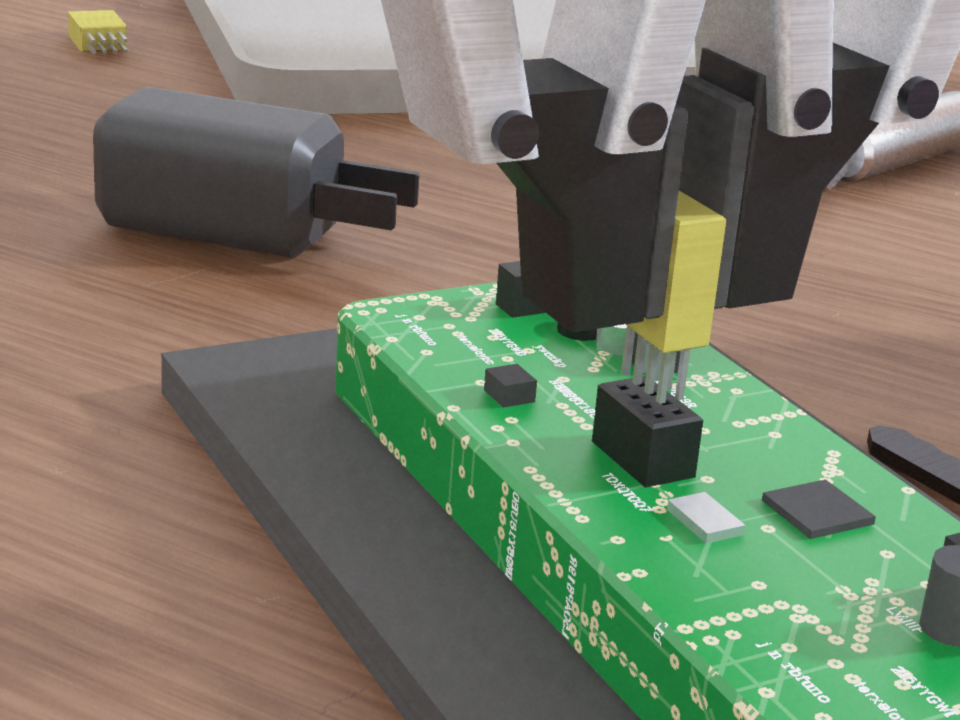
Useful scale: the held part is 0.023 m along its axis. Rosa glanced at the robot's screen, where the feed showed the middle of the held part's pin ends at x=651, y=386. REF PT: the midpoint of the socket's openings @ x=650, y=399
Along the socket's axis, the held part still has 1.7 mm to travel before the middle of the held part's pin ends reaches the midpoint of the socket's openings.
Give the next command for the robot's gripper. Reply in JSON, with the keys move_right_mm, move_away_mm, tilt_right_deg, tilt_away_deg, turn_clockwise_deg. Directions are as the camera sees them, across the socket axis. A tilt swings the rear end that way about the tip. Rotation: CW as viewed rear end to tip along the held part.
{"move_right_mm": 0.0, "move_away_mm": 0.0, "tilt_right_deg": 0, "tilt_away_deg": 0, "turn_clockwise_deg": 0}
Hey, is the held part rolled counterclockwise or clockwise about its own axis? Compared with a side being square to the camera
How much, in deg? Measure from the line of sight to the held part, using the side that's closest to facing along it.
counterclockwise, 35.7 deg
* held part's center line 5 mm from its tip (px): x=656, y=346
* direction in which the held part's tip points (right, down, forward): [-0.07, 0.90, 0.42]
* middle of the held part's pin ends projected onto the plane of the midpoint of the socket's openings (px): x=650, y=399
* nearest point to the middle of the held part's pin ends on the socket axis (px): x=651, y=386
